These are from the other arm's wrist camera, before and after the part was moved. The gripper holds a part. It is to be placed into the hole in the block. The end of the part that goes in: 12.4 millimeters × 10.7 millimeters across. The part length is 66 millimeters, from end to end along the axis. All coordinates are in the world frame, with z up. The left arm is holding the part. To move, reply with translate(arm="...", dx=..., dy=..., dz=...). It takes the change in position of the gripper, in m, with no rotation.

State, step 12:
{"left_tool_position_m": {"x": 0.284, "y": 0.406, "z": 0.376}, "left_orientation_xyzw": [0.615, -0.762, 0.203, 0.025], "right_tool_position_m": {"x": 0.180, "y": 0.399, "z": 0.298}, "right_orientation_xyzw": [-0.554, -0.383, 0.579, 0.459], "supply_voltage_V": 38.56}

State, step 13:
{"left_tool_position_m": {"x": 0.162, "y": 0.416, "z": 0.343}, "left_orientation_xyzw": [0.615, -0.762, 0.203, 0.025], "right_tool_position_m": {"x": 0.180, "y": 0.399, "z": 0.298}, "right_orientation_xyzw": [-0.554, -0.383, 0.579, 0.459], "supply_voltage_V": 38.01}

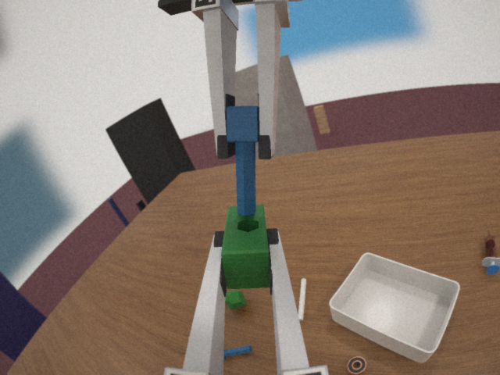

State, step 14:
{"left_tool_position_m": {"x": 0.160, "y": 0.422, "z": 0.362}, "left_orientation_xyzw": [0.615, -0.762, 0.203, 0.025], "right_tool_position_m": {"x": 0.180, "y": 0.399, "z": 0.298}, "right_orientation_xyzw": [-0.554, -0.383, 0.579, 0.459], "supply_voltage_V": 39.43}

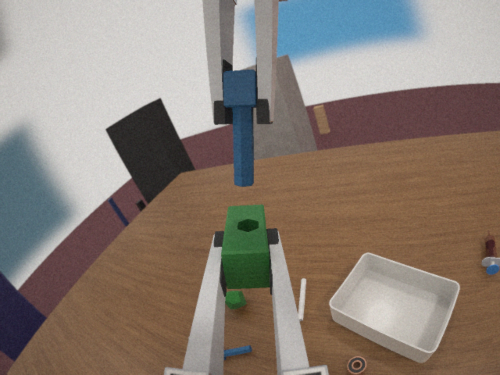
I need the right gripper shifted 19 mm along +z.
translate(arm="right", dx=0.000, dy=0.000, dz=0.019)
